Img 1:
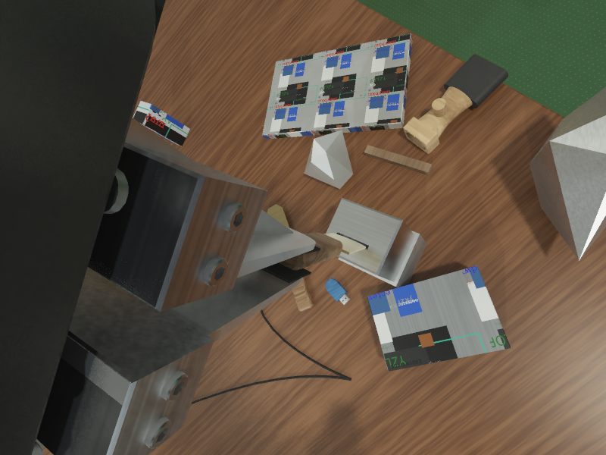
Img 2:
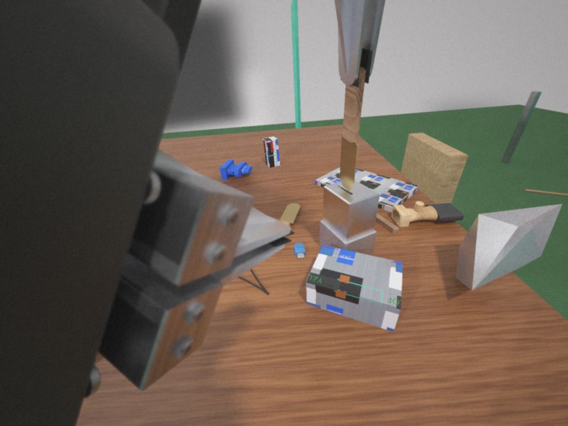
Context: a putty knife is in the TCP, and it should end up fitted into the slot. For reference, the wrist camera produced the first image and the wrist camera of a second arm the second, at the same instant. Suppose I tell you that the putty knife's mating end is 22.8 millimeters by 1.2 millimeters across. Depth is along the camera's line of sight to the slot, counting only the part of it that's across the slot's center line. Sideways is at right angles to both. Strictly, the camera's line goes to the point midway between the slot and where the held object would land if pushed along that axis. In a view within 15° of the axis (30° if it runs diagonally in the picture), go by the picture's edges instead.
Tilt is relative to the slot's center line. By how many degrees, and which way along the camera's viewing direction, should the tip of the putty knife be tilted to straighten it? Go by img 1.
13° toward the camera
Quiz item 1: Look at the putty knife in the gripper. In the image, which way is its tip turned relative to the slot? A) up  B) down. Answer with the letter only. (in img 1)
A
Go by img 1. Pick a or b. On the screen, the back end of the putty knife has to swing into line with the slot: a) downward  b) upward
b
